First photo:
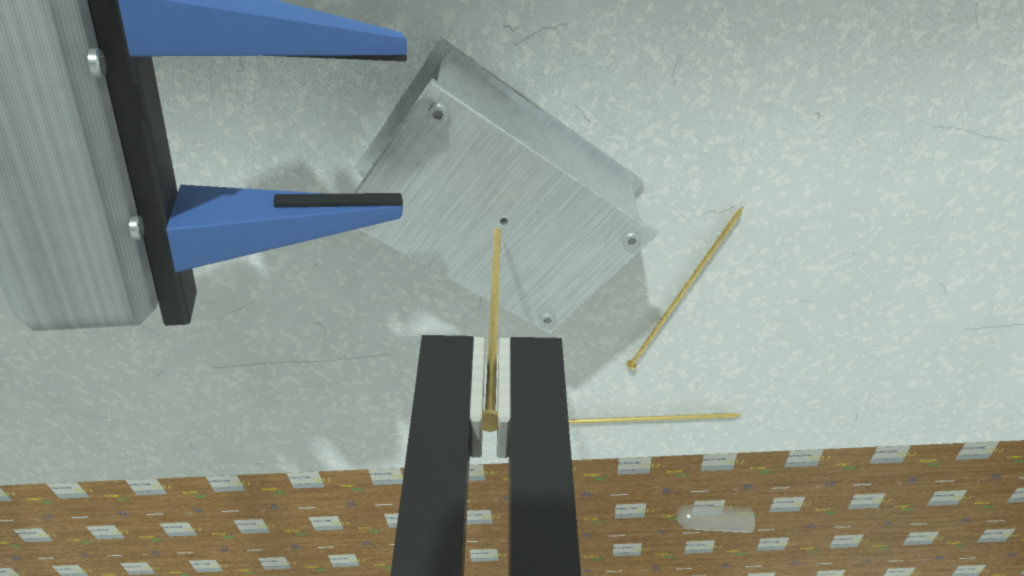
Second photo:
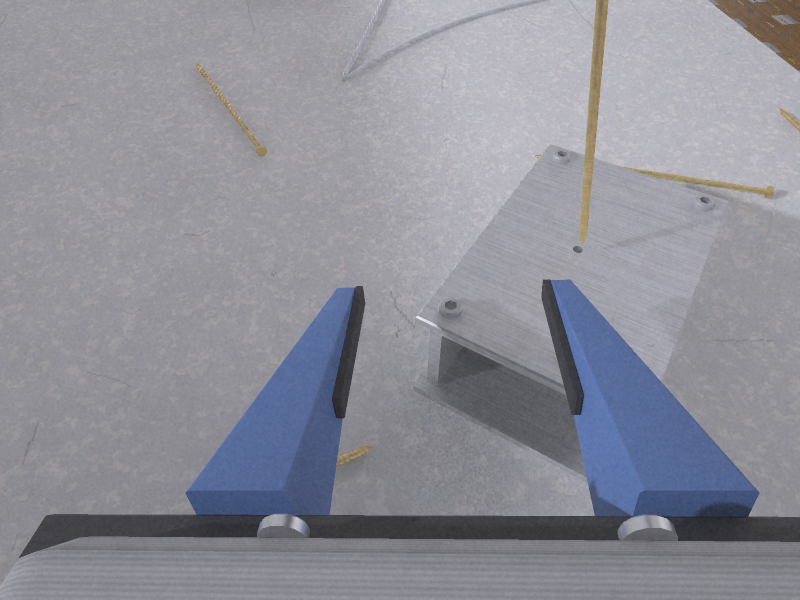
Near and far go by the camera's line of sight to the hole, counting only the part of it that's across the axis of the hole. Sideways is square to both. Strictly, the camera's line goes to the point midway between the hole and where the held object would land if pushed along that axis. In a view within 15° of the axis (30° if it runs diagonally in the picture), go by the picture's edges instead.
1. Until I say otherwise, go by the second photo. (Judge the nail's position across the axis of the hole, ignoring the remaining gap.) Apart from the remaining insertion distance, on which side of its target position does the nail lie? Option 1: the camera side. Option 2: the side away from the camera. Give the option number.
1
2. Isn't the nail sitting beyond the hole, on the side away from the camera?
No
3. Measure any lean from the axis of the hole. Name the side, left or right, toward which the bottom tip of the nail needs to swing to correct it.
left
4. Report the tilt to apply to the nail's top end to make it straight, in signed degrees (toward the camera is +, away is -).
-5°
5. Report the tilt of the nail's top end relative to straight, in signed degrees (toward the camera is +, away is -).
+5°
